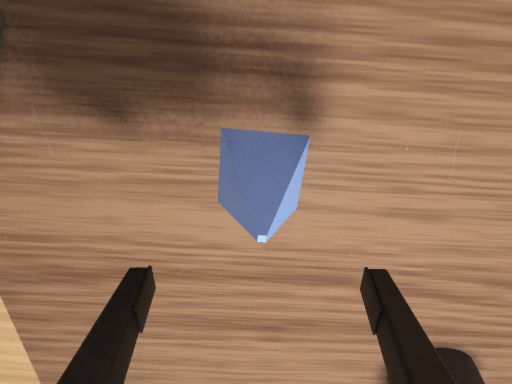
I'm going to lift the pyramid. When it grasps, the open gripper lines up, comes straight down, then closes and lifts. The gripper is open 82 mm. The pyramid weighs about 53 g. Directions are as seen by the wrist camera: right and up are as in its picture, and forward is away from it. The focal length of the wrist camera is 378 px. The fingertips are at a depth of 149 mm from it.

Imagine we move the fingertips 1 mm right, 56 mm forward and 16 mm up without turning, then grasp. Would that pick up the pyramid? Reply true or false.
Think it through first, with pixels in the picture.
Open fingertips: (183, 224) and (334, 225)
Their height above the table: 36 mm
Way in: clear.
The fingers overlap it by 14 mm from their tips.
Width at the pads: 23 mm
Once gripped, the pads press on it about 20° from head-on.
Weight: about 53 g
Center of mass: (261, 185), 10 mm horizontally from the middle of where it's gripped
The pads can hold that.
Answer: true

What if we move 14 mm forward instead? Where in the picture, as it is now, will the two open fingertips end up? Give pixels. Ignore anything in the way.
(162, 269) and (353, 270)

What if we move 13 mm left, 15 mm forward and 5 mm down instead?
(133, 280) and (322, 281)

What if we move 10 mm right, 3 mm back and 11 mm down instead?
(177, 306) and (389, 308)

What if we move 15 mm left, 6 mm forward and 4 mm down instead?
(119, 282) and (320, 283)

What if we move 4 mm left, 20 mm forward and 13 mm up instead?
(157, 238) and (341, 239)

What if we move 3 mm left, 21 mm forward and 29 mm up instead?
(160, 201) and (343, 202)

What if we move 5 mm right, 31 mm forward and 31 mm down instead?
(181, 326) and (353, 328)

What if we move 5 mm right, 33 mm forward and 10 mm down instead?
(183, 281) and (353, 282)
